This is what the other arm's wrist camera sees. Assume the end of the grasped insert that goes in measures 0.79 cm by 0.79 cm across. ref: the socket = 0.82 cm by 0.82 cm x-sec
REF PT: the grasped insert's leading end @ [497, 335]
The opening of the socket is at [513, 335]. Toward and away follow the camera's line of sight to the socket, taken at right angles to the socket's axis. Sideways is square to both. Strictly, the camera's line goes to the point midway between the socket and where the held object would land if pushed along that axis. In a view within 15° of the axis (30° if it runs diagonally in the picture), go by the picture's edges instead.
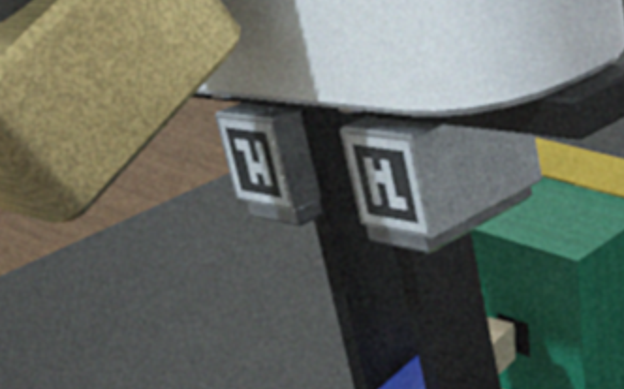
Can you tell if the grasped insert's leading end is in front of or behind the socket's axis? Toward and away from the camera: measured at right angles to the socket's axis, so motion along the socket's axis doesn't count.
in front
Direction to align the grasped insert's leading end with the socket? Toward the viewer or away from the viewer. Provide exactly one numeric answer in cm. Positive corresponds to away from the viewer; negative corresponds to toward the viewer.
0.41
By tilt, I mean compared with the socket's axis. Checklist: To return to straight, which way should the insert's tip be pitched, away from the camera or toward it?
The tip should be pitched 7.8° toward the camera.
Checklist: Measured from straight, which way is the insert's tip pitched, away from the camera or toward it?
The tip is pitched 7.8° away from the camera.
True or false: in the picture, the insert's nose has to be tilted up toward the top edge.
False
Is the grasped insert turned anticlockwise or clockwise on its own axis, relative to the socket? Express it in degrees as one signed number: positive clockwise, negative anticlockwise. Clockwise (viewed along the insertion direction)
1.7
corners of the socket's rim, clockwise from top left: [496, 312], [528, 323], [530, 358], [499, 346]
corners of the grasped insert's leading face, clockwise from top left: [479, 314], [514, 323], [515, 357], [481, 348]
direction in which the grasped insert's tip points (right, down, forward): [0.50, -0.41, 0.77]
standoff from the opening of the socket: 0.70 cm
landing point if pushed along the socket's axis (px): [519, 320]
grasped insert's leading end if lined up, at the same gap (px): [492, 350]
